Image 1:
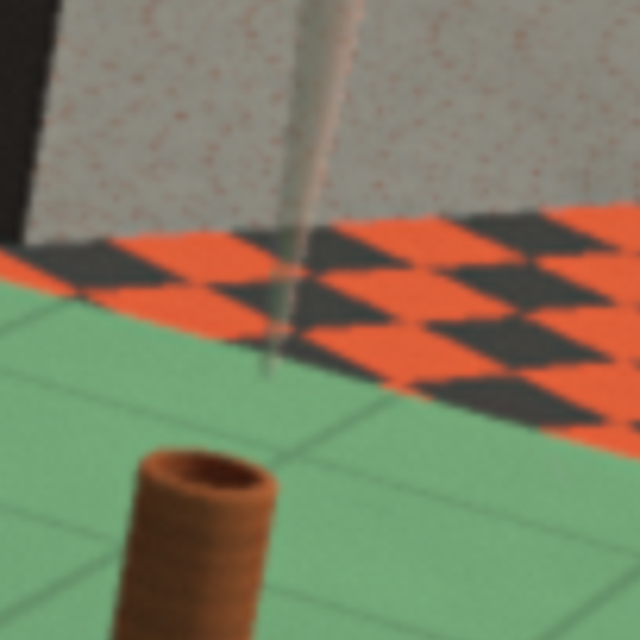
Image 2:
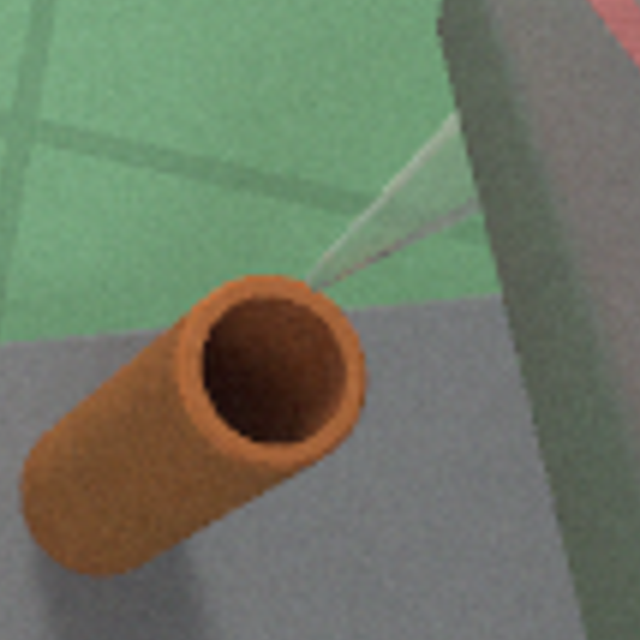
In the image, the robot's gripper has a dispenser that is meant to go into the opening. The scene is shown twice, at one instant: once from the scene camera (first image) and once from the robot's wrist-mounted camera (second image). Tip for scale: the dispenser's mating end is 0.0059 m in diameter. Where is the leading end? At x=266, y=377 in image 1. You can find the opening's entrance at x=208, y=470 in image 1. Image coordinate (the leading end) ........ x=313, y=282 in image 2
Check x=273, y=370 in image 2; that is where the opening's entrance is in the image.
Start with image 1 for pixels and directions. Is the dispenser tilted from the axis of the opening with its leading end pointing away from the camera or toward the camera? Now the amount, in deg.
away, 1 degree
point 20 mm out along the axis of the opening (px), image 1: x=247, y=242
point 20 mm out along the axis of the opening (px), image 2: x=365, y=305
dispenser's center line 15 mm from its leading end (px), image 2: x=389, y=224
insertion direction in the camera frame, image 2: [-0.14, 0.36, 0.92]
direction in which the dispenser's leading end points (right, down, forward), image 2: [-0.15, 0.37, 0.92]
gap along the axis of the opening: 9 mm
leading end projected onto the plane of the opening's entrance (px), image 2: x=274, y=312
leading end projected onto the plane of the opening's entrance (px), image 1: x=249, y=480
